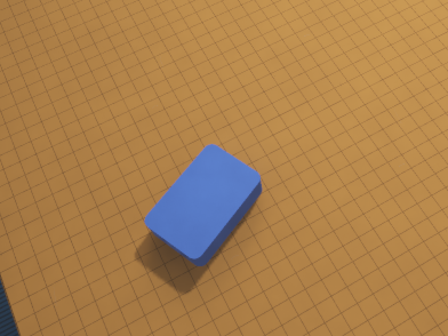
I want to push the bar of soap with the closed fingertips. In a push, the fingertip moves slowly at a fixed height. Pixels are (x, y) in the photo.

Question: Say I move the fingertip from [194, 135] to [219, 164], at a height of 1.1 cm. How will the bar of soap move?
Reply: It slides, and turns clockwise by about 15° (seen from above).
